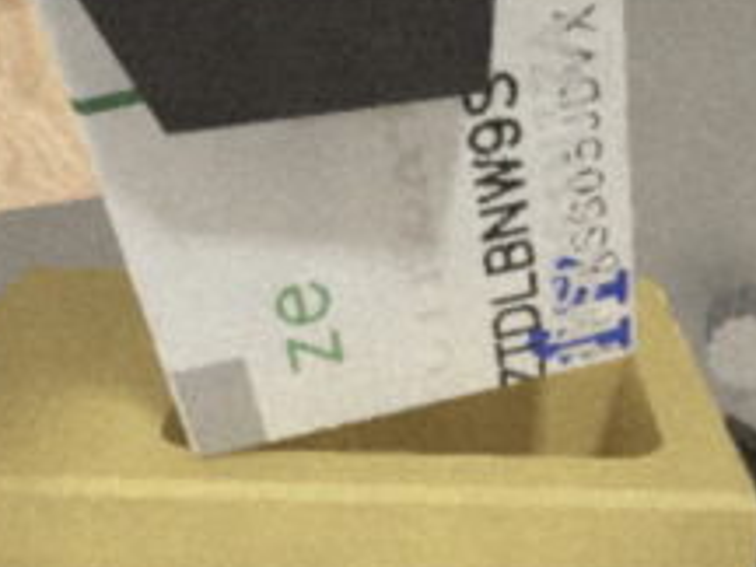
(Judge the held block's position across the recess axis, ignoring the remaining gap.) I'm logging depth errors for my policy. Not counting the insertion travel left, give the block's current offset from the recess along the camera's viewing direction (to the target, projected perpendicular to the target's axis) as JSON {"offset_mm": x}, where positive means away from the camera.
{"offset_mm": -1.8}
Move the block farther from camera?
Yes
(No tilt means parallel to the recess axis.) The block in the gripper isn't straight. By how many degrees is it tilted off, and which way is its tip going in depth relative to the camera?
18°, tip away from the camera
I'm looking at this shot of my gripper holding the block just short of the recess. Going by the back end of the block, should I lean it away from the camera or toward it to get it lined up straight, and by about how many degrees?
Away from the camera, 18°
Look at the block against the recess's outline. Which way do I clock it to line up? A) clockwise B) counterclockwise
A
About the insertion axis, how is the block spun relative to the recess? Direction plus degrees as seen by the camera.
CCW 11°
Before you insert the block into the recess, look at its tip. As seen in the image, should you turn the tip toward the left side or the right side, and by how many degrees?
The left side, 9 degrees
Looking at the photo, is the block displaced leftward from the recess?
Yes
